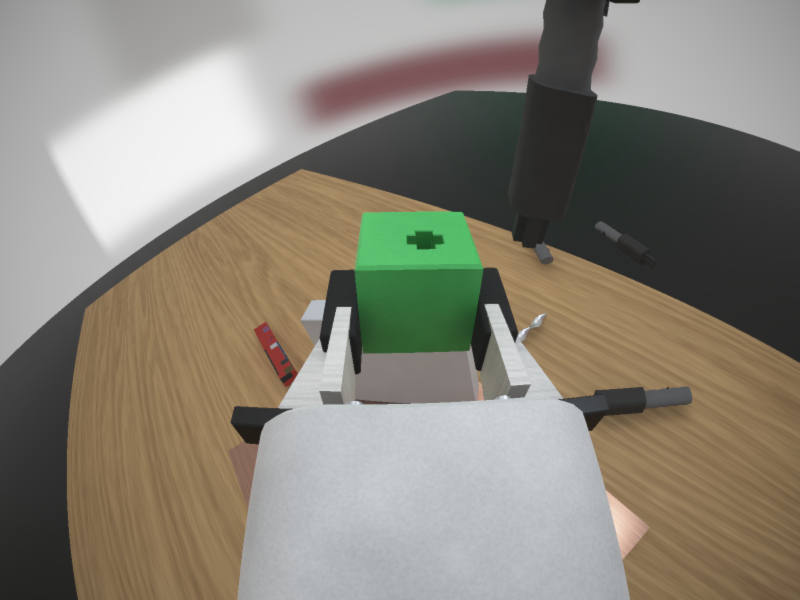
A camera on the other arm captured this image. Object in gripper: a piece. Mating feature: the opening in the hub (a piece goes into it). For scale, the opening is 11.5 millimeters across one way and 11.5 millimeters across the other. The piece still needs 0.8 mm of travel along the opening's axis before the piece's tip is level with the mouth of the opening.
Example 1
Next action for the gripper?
Tilt the piece's back end 2 deg left and 6 deg to the far side, pivoting on its tip. Roll it 8 deg counterclockwise, as seen from its back end. Shift the piece 32.7 mm left and 7.9 mm to the near side. Then guide it straight in.

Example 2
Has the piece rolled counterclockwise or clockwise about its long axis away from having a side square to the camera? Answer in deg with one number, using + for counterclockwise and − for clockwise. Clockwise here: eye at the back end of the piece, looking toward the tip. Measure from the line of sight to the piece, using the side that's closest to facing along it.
17

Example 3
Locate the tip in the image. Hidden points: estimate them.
(526, 239)

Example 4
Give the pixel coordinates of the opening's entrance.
(425, 239)

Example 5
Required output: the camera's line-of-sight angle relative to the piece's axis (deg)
56 deg

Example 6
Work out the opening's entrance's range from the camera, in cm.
11.9 cm

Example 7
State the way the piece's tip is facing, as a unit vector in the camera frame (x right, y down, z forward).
[-0.01, 0.69, 0.72]

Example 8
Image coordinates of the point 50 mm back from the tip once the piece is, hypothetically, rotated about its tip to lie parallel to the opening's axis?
(551, 86)

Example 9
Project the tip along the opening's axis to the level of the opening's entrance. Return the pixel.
(526, 241)
